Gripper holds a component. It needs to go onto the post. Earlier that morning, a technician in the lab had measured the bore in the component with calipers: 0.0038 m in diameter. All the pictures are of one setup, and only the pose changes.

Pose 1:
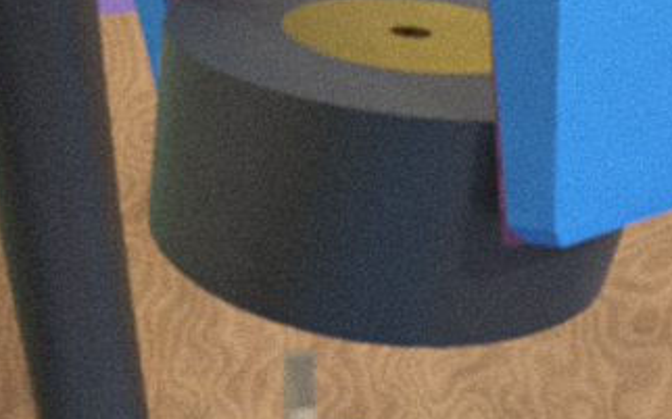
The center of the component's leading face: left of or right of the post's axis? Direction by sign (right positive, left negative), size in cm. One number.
+0.74
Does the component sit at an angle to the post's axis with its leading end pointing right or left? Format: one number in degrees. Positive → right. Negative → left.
-10
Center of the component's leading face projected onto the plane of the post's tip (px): (368, 360)
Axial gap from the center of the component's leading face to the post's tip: 1.29 cm

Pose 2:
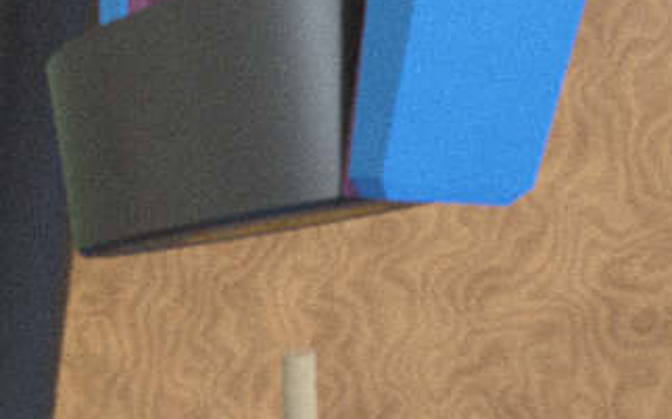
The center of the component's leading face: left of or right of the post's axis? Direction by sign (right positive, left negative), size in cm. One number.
-0.13
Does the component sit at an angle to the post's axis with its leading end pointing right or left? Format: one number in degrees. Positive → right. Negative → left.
+6
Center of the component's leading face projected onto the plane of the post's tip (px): (285, 349)
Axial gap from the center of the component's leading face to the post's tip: 1.38 cm
